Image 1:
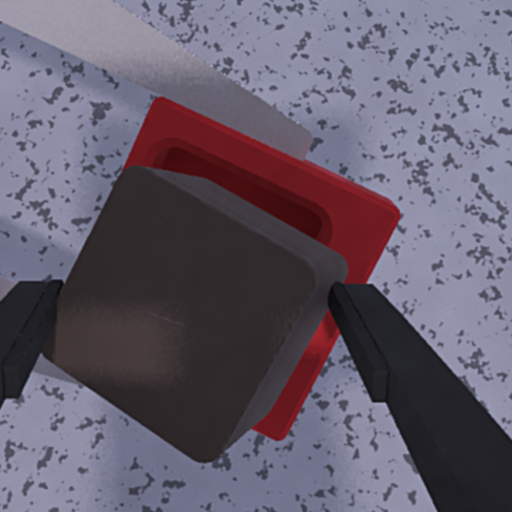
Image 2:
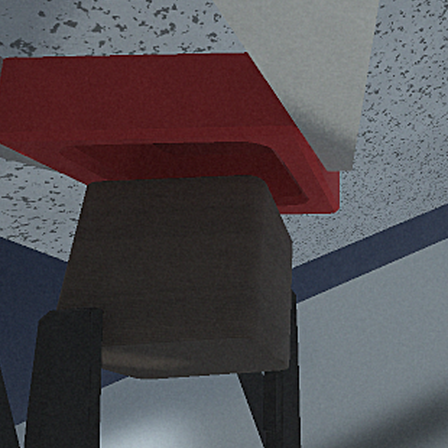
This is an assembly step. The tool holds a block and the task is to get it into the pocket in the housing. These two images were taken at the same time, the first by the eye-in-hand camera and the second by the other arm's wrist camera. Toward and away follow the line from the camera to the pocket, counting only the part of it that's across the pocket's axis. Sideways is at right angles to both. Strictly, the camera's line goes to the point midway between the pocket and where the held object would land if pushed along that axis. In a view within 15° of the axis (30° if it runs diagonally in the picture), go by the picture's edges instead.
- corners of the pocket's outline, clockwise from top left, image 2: (61, 149), (262, 145), (304, 203), (164, 206)
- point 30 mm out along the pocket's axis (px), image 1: (184, 291)
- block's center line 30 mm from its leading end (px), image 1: (179, 309)
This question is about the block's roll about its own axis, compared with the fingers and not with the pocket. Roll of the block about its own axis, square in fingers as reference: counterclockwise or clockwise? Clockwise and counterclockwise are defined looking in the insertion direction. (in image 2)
clockwise
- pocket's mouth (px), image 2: (204, 181)
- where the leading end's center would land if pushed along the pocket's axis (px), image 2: (206, 191)
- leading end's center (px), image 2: (204, 218)
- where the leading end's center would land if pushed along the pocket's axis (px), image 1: (232, 289)
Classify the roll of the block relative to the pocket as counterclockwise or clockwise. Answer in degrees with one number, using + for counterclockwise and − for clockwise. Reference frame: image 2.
-2
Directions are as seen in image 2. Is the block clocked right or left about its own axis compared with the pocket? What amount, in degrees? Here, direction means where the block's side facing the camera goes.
right, 2 degrees
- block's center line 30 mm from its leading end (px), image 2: (190, 335)
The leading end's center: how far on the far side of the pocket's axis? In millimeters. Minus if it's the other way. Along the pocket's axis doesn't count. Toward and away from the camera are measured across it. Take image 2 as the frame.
8.1
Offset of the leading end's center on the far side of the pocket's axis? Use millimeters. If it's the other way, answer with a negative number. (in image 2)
8.1
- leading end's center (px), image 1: (228, 296)
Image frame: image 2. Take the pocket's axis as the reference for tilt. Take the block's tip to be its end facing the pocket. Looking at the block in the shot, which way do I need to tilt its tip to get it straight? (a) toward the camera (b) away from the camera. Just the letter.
a
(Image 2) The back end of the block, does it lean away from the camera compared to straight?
No
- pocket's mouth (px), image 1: (206, 262)
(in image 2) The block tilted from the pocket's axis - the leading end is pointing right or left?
right
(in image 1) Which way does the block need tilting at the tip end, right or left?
Left
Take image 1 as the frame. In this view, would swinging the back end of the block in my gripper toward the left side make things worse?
Yes
